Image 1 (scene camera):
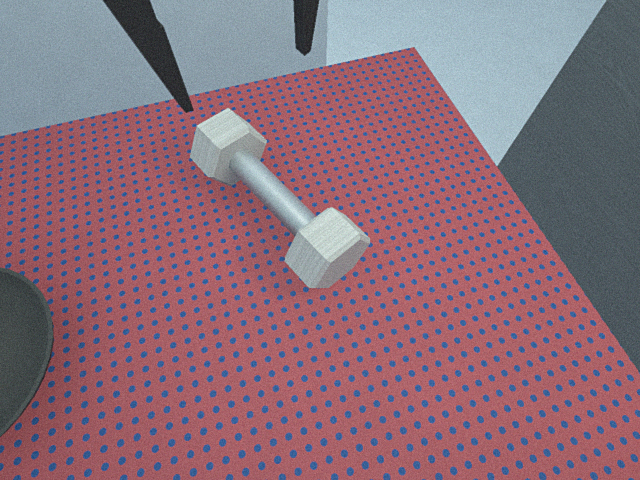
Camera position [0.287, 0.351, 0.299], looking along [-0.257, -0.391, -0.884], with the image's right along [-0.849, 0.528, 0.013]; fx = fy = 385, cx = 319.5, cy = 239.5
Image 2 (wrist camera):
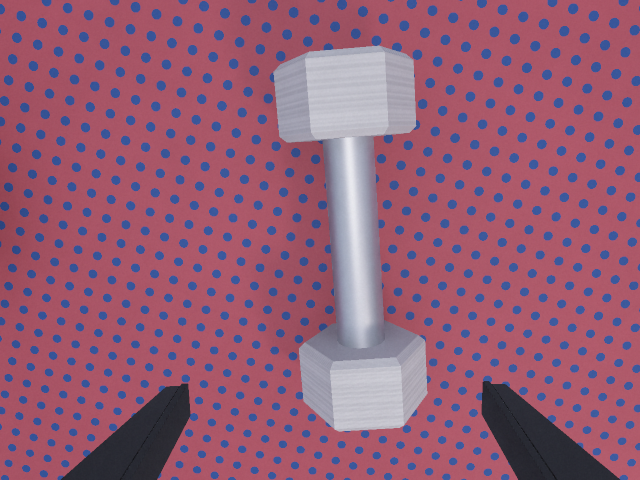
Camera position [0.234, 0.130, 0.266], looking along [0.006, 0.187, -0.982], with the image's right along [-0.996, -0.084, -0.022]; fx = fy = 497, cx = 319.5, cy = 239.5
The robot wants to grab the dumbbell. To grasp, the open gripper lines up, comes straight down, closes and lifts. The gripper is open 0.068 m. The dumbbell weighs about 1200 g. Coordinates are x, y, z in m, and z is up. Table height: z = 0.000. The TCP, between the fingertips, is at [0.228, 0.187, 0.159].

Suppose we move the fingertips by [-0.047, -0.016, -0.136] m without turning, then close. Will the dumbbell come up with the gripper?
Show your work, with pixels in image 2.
Open fingertips: [361, 240] and [499, 238]
Their height above the table: 0.023 m
Way in: a finger hits the dumbbell at [356, 254].
Answer: No.
